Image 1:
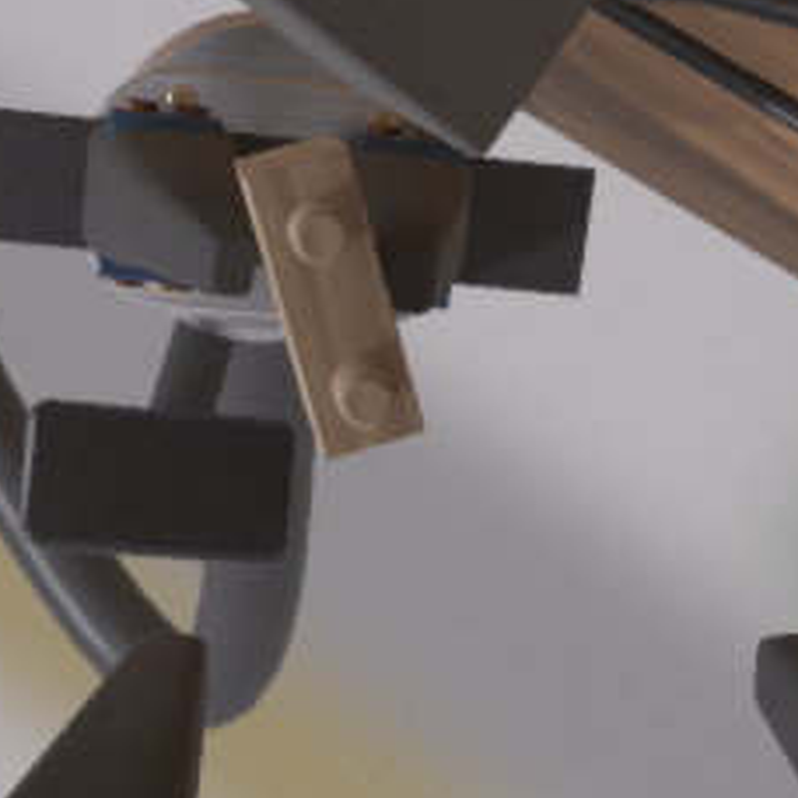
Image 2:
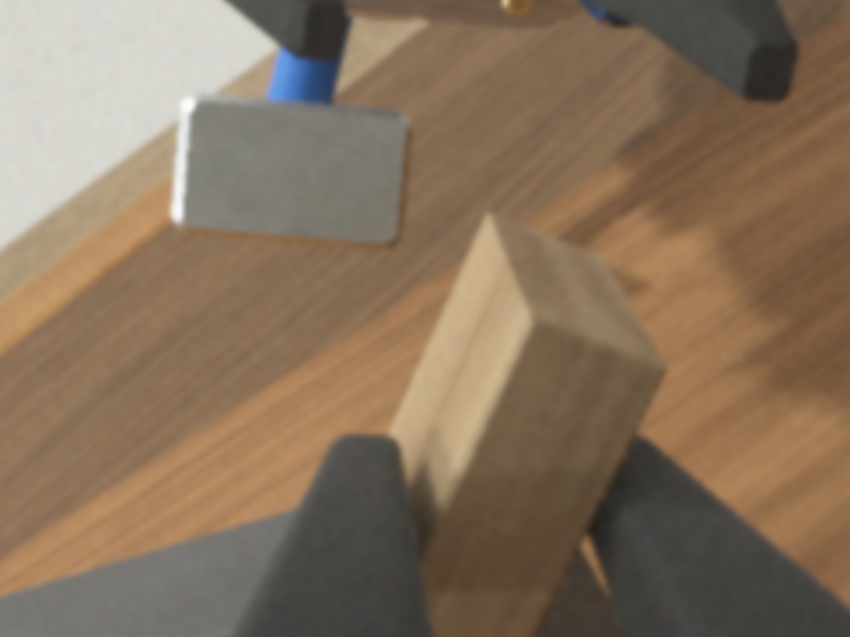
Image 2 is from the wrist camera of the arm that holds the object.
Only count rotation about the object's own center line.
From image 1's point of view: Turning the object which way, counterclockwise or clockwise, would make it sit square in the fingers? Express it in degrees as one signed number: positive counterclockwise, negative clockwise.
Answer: -21.7
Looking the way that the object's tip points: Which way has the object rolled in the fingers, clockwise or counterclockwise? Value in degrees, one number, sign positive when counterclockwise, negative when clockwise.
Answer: -21.7
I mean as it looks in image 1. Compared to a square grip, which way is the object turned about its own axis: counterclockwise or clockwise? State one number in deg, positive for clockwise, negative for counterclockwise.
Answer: -21.7
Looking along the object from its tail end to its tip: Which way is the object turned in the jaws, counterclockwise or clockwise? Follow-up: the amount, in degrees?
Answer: Clockwise, 21.7 degrees
